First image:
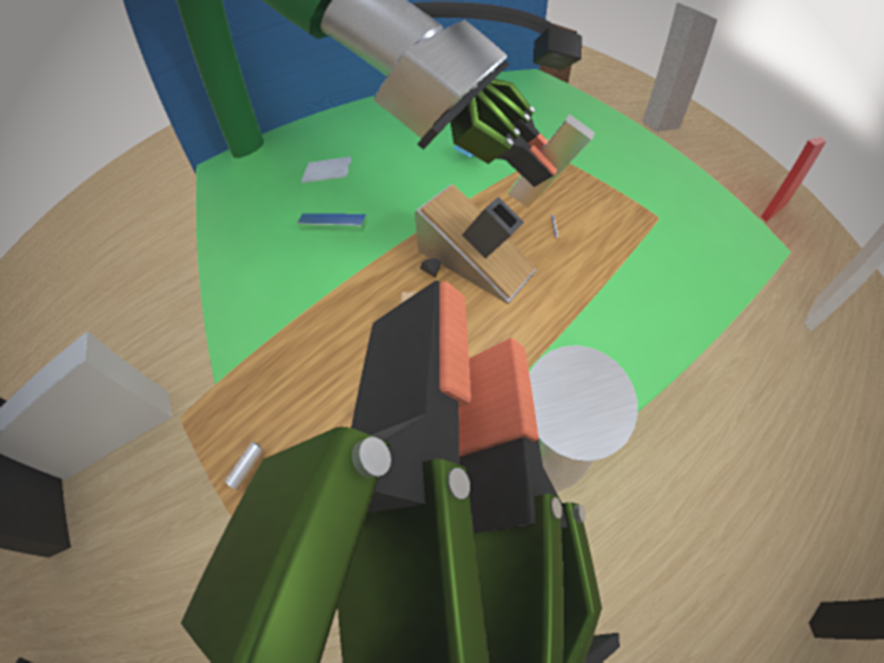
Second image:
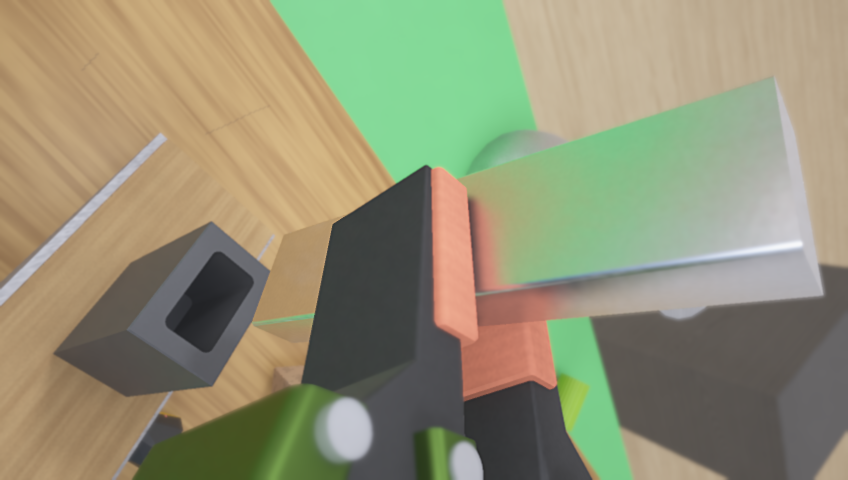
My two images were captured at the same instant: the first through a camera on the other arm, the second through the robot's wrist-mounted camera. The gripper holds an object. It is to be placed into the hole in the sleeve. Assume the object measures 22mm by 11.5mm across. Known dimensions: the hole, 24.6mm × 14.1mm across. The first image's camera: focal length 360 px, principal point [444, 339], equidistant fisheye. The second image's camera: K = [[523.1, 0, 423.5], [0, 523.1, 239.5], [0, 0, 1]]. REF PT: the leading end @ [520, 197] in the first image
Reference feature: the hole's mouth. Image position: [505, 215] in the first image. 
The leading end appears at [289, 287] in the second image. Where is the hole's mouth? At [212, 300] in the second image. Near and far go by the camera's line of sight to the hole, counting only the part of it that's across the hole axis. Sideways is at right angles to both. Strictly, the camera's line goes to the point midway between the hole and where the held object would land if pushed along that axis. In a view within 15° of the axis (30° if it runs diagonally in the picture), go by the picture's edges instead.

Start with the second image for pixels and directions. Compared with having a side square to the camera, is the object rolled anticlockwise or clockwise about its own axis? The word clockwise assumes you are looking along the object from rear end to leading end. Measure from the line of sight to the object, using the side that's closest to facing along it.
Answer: Clockwise
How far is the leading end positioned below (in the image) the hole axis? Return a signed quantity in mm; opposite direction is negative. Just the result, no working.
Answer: 3
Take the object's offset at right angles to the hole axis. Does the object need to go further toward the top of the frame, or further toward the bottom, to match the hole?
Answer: Further toward the top
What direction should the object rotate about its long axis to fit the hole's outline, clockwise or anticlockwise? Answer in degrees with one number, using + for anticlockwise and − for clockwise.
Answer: -13.4
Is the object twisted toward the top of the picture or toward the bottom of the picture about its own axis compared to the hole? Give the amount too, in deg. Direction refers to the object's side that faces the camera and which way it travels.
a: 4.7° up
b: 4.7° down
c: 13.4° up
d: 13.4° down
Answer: d
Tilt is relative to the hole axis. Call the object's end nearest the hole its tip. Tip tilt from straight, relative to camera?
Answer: 1.9° away from the camera.
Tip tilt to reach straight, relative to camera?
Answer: 1.9° toward the camera.
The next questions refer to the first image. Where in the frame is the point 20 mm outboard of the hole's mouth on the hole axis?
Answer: [515, 204]
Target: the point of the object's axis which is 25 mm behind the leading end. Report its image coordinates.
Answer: [534, 180]
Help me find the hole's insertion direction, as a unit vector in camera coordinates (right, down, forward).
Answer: [-0.34, 0.21, 0.92]
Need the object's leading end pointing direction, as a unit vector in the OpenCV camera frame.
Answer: [-0.29, 0.23, 0.93]
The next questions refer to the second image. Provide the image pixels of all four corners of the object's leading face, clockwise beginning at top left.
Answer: [284, 232], [323, 255], [295, 344], [250, 325]
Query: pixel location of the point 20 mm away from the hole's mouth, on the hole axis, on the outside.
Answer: [255, 286]
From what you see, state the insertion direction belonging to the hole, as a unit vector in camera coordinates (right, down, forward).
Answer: [-0.75, 0.23, 0.62]
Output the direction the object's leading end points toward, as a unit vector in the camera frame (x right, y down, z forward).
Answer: [-0.74, 0.18, 0.64]
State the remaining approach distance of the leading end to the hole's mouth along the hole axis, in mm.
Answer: 32 mm
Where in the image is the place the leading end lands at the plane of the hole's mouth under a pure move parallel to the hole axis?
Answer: [215, 309]
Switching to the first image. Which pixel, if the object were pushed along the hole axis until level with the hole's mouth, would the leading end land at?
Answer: [502, 215]
